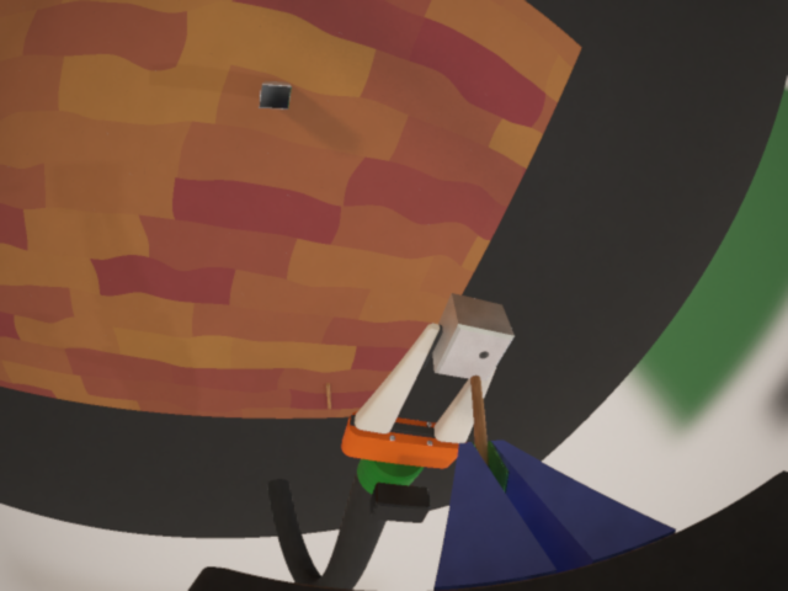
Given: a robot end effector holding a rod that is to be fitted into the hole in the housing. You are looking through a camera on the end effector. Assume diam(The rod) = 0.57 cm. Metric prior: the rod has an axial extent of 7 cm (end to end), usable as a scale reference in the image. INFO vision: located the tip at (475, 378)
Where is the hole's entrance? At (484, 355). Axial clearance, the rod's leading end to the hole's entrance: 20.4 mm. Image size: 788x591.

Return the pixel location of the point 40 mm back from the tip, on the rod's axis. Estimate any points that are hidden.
(481, 442)

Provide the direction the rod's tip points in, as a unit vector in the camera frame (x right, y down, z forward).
[0.09, -0.56, 0.83]

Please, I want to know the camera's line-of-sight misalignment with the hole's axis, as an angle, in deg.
46 degrees

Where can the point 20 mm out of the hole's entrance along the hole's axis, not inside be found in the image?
(490, 380)

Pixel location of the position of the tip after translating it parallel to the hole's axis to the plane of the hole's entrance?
(469, 352)

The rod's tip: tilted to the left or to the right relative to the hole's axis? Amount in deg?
Right, 5 degrees

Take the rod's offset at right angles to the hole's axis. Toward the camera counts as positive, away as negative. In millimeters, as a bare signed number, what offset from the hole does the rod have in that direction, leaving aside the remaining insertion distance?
5

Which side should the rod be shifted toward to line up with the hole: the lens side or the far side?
the far side
